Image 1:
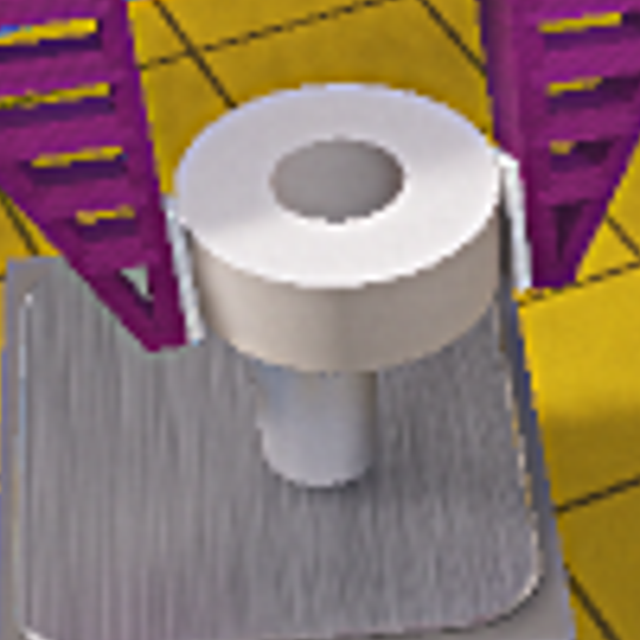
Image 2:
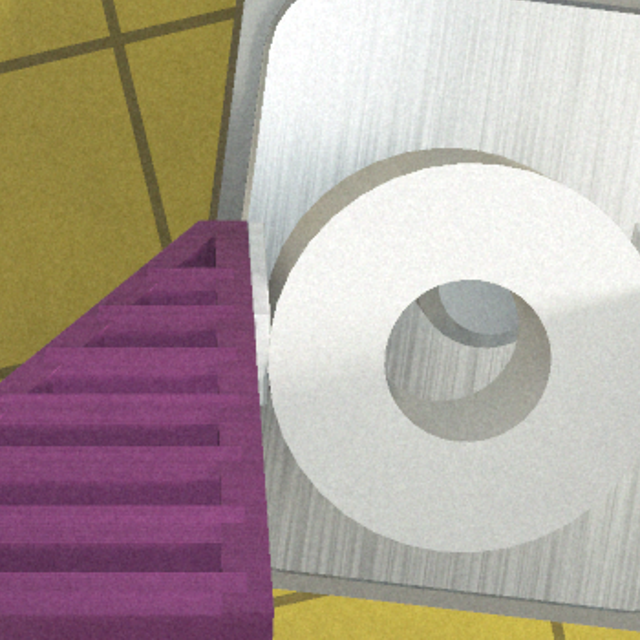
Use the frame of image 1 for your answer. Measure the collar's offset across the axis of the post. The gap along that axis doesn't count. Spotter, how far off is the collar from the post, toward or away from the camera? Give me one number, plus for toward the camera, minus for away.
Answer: -5 mm

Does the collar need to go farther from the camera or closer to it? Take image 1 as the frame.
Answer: Closer to the camera, by 5 mm.

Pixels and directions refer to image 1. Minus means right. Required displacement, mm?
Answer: 5 mm

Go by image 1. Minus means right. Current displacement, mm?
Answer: -5 mm
